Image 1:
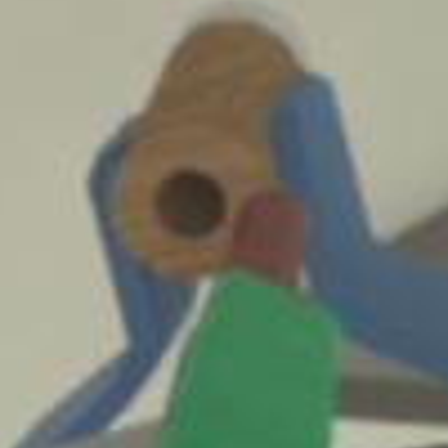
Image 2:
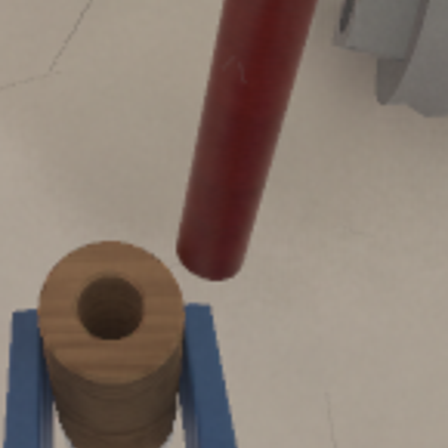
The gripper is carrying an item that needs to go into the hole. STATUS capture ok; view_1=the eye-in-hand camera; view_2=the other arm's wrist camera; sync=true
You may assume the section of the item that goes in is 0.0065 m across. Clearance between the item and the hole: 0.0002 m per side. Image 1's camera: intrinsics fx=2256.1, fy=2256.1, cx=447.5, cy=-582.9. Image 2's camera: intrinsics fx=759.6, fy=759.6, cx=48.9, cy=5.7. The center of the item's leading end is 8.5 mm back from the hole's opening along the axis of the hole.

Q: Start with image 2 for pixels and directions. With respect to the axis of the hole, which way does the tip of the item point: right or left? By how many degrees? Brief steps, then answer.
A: Tip at [209, 253]
20 mm back along its center line: [246, 98]
If it were straight, that would be at [224, 121]
The difference has a component of 23.8 px right
At about 12.96 px/mm, that's 23.8 / 12.96 = 1.8 mm
Its rear end leans asin(1.8 / 20) = 5° that way, so its tip points left
Answer: Left, 5 degrees

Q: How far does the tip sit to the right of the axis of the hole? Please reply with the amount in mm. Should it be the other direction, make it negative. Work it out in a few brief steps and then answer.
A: Tip at [209, 253], hole at [110, 305]
Gap along the axis ≈ 8.5 mm
Pushed straight in, it lands at [204, 295]
Its miss has a component of 93.8 px right
Scale that way ≈ 9.81 px/mm
Offset = 93.8 / 9.81 = 9.6 mm
Answer: 9.6

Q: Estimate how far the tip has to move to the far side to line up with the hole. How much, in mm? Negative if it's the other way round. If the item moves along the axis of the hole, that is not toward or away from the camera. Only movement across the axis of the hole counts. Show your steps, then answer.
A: Image 2: tip at [209, 253], hole at [110, 305]
Image 1: tip at [273, 222], hole at [189, 207]
Let g be the gap along the axis, d the offset away from image 2's camera, and s the offset to the right in image 2
s ≈ 9.6 mm
In image 2 it looks 4.3 mm out along the axis: 0.44 g + 0.89 d - 0.12 s = 4.3
In image 1 it looks -1.2 mm out along the axis: 0.49 g - 0.76 d - 0.42 s = -1.2
Solving: g = 8.6 mm, d = 1.8 mm
Answer: -1.8

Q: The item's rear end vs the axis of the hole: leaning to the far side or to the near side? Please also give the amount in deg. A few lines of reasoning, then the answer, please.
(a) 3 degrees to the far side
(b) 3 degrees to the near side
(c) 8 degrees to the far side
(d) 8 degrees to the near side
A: If it were straight, the item would be seen about 30° from end-on
It's seen about 38° from end-on
Its rear end leans 38 - 30 = 8° to the far side, so its tip points to the near side
Answer: c

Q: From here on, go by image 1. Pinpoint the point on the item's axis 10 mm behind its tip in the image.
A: [264, 265]

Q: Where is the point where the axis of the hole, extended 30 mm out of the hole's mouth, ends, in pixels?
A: [120, 392]

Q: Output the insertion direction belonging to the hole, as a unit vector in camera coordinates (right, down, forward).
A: [0.07, -0.15, 0.99]

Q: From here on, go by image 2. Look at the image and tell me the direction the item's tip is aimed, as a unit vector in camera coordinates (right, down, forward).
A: [-0.03, 0.81, 0.58]

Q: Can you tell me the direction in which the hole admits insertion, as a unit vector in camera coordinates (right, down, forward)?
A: [0.08, 0.73, 0.67]

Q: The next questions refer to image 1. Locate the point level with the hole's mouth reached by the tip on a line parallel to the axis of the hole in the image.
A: [286, 176]
